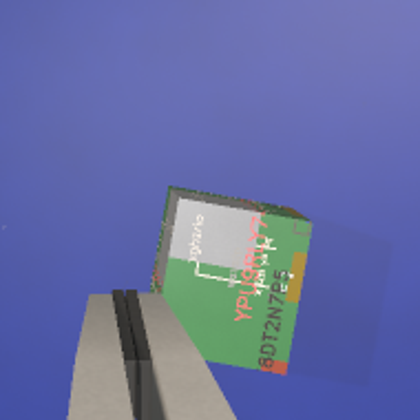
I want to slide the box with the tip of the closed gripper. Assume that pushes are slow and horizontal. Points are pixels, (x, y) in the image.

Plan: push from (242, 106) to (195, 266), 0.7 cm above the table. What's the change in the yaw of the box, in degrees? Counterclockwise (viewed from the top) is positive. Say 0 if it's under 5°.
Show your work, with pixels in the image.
In the image, it goes mostly down.
The center of mass is at (224, 275). Projected to the push's height, it's at (221, 271).
The push's line passes left of the center of mass.
Pushing down, left of the center of mass, turns it counterclockwise.
Answer: 20
